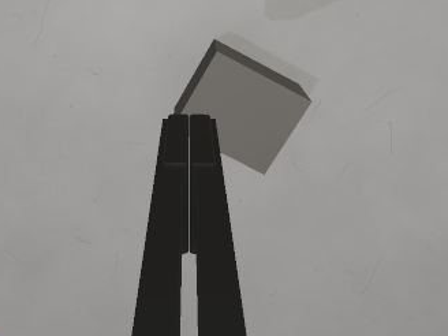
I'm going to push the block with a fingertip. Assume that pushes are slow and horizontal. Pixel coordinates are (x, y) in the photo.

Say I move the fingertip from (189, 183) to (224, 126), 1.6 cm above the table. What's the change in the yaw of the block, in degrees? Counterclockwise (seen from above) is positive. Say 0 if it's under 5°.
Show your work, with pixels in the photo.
In the photo, it goes mostly up.
The center of mass is at (238, 104).
The push's line passes through the center of mass.
Pushing up, through the center of mass, slides it with almost no turn.
Answer: 0
